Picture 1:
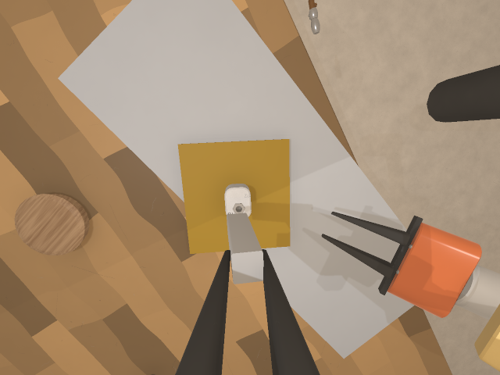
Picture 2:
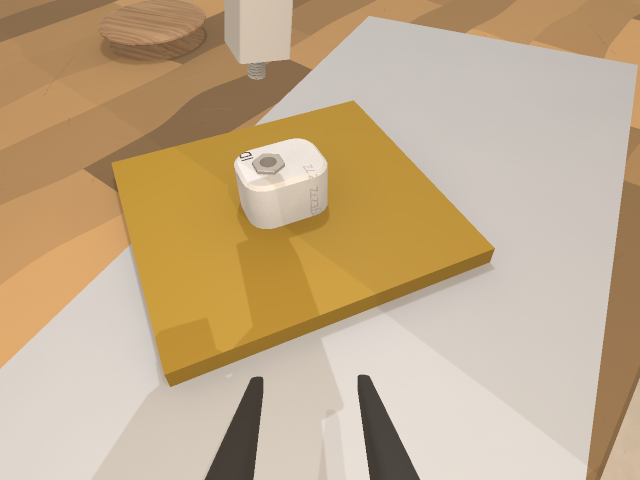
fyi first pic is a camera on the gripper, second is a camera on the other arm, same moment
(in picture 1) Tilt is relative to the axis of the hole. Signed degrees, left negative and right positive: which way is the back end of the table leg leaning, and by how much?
+3°
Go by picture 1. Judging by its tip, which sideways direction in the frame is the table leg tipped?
Left
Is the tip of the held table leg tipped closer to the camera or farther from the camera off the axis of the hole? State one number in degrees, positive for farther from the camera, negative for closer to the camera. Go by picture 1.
7
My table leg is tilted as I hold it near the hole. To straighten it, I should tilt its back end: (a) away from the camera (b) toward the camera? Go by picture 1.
a
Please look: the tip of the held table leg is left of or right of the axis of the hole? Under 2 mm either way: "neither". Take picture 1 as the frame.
Left
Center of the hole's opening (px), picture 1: [238, 209]
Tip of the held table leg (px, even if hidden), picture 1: [236, 221]
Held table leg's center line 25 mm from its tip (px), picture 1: [238, 226]
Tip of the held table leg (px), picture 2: [256, 75]
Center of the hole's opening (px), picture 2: [268, 162]
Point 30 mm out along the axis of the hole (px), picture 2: [261, 107]
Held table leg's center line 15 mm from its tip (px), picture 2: [257, 41]
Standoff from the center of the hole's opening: 44.0 mm
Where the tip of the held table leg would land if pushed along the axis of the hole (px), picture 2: [266, 158]
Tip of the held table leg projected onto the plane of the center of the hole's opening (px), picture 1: [236, 209]
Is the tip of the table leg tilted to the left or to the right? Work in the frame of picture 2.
The tip is tilted to the left.
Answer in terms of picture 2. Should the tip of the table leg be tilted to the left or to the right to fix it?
The tip should be tilted to the right.
